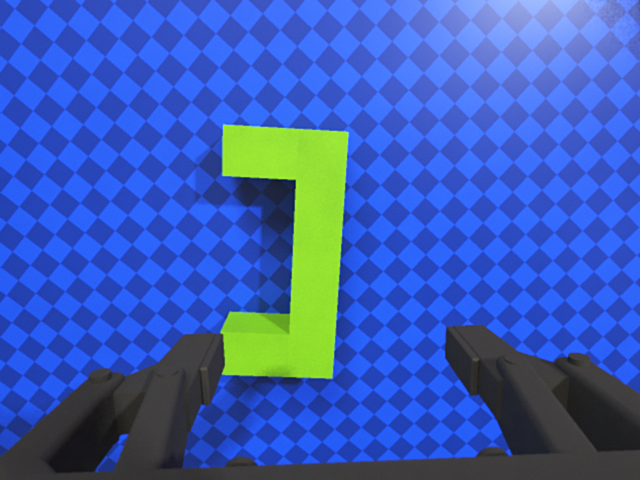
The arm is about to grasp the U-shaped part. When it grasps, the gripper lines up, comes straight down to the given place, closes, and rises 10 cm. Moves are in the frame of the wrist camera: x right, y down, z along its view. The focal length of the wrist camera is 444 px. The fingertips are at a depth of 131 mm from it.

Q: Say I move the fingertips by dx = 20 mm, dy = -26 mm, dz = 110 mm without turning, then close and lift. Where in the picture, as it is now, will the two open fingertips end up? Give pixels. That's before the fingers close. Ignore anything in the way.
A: (305, 250) and (424, 247)

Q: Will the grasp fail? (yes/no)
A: yes

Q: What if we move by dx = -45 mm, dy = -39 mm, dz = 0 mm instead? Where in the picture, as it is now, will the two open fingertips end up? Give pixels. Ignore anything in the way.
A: (71, 214) and (293, 208)

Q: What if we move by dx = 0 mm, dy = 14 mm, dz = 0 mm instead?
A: (224, 396) and (444, 388)

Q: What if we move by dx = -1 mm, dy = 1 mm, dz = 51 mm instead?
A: (248, 319) and (406, 315)
